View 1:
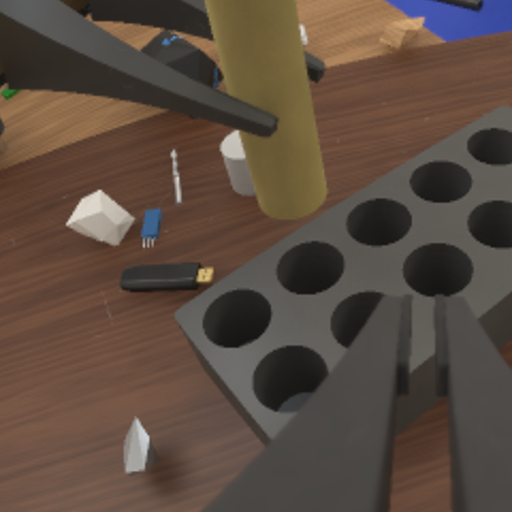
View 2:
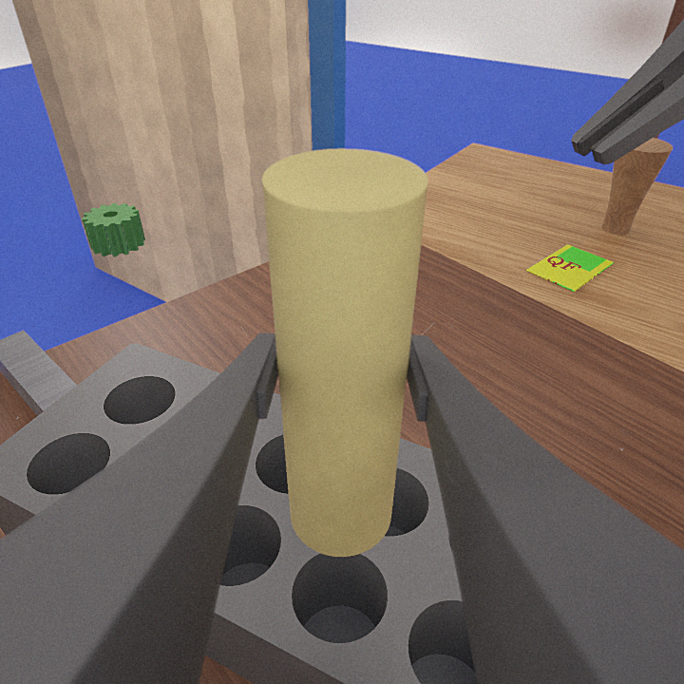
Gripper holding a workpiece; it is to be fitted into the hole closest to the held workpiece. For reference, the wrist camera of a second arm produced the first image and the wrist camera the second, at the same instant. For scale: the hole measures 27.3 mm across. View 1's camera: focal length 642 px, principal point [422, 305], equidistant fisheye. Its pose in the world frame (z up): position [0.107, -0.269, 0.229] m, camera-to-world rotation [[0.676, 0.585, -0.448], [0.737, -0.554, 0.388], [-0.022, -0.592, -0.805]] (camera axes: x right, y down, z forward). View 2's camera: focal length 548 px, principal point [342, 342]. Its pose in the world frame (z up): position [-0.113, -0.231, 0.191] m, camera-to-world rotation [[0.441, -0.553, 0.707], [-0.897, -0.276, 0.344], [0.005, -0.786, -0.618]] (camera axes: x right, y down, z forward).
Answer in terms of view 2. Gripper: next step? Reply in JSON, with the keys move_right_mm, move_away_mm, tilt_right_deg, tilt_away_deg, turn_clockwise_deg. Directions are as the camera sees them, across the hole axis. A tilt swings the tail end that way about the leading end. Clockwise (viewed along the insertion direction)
{"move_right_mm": -0.2, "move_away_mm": 0.0, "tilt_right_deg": 0, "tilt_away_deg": 0, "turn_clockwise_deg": 0}
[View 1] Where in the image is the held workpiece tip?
[292, 194]
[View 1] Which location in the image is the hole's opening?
[310, 267]
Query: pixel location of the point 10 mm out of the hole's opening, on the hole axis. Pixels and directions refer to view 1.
[306, 250]
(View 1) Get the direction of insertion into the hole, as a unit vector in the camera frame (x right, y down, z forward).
[0.02, 0.59, 0.81]
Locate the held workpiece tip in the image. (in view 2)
[340, 510]
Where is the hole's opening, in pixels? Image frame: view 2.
[339, 593]
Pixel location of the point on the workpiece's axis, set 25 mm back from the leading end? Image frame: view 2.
[341, 439]
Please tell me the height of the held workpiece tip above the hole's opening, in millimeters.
39.6
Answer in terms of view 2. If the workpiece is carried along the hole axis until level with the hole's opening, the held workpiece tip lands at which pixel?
[340, 593]
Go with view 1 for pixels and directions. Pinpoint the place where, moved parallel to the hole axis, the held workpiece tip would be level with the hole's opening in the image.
[310, 267]
